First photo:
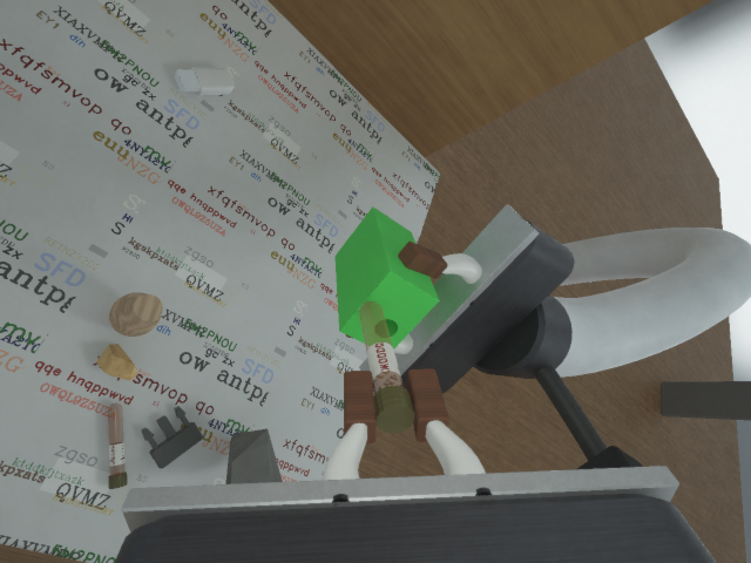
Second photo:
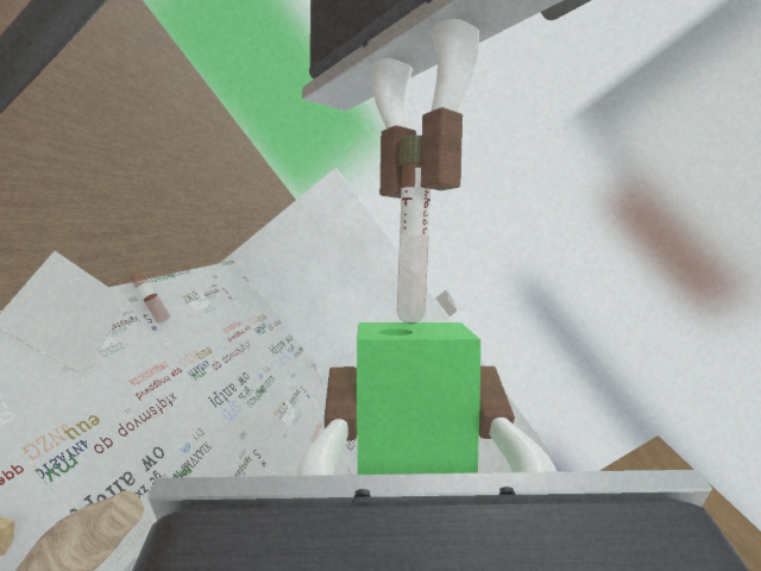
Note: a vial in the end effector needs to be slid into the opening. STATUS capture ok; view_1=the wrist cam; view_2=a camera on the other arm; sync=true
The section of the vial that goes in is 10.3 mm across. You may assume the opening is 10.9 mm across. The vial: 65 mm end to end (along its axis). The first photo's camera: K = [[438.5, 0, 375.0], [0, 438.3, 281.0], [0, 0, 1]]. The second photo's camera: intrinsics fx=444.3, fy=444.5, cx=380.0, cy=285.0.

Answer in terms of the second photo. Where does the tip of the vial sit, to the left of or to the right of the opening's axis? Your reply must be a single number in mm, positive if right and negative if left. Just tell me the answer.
5
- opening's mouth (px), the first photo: [386, 328]
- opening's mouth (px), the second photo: [396, 332]
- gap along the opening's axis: 0 mm

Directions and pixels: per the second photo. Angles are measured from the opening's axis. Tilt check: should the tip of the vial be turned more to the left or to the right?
right

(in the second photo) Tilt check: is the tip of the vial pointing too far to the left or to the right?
left
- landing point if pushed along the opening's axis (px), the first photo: [369, 306]

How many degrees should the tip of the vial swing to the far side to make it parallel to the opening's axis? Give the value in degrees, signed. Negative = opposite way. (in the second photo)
-1
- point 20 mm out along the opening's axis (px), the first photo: [392, 357]
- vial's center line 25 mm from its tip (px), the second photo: [413, 254]
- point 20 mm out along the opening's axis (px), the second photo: [396, 271]
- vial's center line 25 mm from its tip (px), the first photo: [377, 341]
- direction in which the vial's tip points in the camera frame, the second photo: [-0.04, 0.99, 0.12]
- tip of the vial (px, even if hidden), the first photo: [369, 306]
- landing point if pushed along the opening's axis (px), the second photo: [410, 324]

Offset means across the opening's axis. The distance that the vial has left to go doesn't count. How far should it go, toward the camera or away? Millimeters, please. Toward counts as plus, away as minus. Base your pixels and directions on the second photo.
+14 mm
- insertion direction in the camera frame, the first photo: [-0.11, -0.53, 0.84]
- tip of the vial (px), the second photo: [410, 323]
